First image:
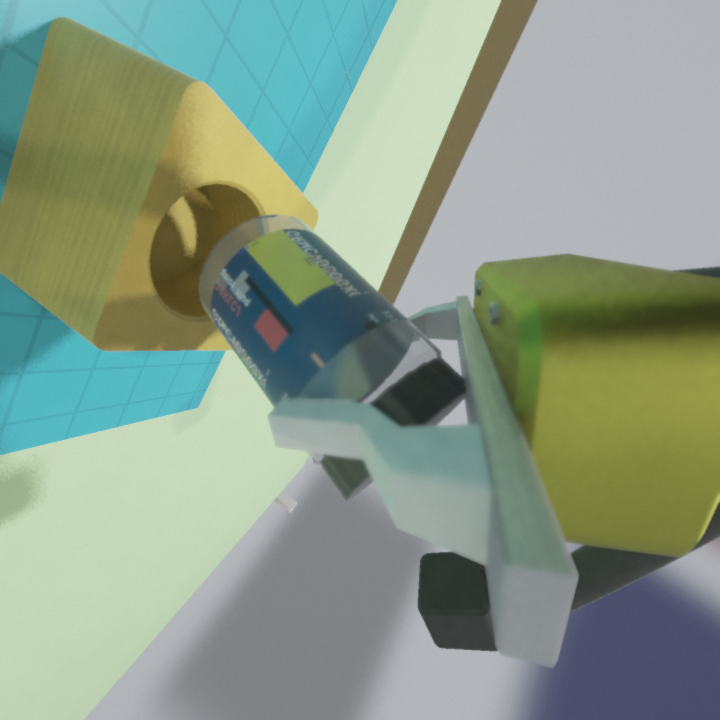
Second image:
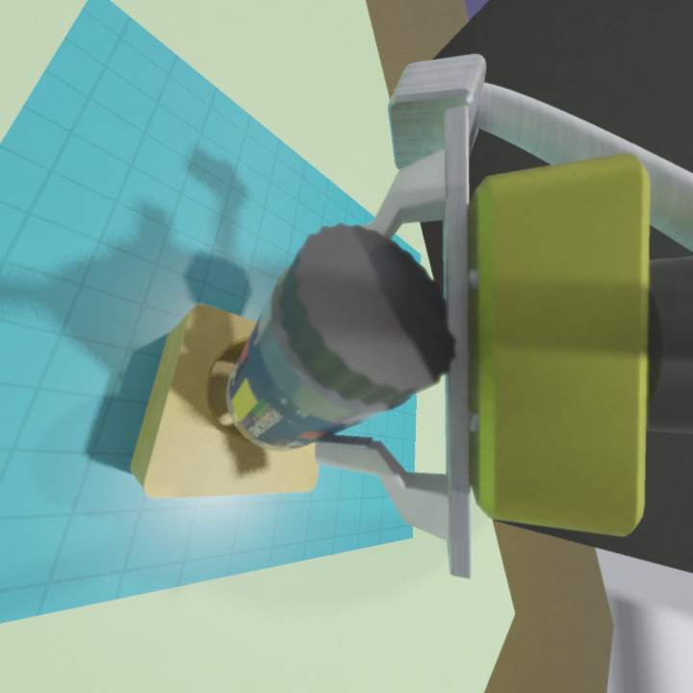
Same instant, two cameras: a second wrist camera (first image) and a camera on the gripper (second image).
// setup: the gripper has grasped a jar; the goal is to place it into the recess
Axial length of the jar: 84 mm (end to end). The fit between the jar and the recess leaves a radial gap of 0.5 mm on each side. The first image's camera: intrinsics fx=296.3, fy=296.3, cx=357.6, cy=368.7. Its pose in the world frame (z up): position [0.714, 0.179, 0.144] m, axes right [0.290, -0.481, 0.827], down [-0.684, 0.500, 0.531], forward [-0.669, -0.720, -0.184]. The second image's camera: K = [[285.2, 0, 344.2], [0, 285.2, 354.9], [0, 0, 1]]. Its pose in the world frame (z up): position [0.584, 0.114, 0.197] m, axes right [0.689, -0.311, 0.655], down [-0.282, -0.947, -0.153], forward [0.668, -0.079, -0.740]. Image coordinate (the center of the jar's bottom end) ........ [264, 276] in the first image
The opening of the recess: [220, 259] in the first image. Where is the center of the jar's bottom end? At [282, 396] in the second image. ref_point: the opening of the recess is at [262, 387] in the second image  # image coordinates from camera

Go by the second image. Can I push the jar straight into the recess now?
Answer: No. Tilt the jar's rear end 16° down in the image and 9° away from the camera, pivoting on its leading end. Move the jar 0.006 m up in the image and 0.001 m toward the camera. Then guide it straight in.
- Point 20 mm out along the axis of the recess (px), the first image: [259, 283]
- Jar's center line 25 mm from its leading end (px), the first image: [300, 317]
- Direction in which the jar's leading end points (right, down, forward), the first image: [-0.63, -0.70, 0.34]
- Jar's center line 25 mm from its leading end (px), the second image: [301, 378]
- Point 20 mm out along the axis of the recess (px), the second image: [281, 384]
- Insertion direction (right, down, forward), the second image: [-0.65, 0.15, 0.74]
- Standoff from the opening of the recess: 0.018 m
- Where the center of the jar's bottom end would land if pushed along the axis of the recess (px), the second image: [266, 397]
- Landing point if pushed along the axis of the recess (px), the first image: [231, 256]
